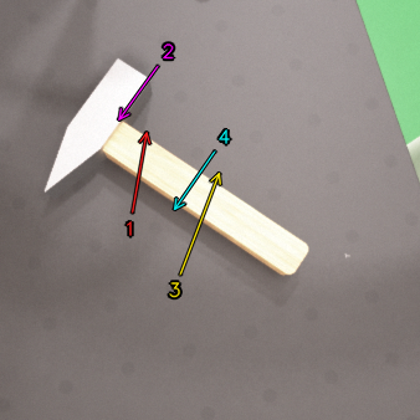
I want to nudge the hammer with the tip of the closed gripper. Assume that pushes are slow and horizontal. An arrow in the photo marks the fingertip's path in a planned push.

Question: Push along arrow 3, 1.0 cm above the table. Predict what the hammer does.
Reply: It slides, and turns counterclockwise by about 25° (seen from above).
